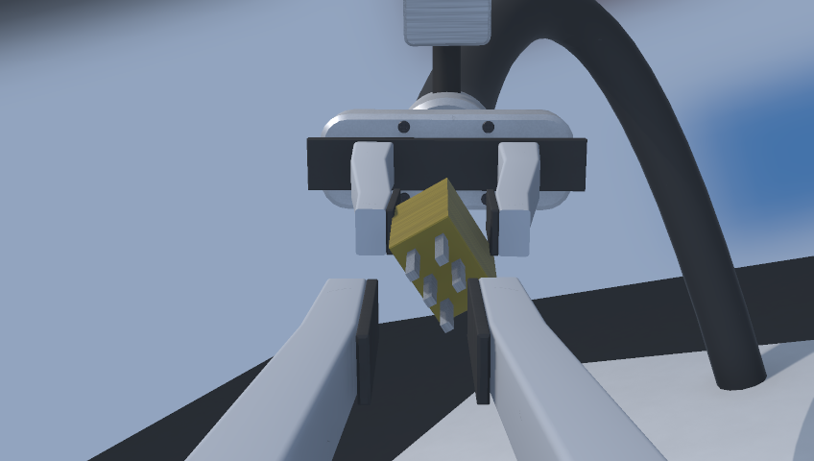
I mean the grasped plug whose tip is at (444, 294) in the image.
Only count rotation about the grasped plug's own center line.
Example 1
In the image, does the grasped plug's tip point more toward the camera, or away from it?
Toward
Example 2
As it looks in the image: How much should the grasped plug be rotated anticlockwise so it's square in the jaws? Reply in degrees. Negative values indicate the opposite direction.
-31
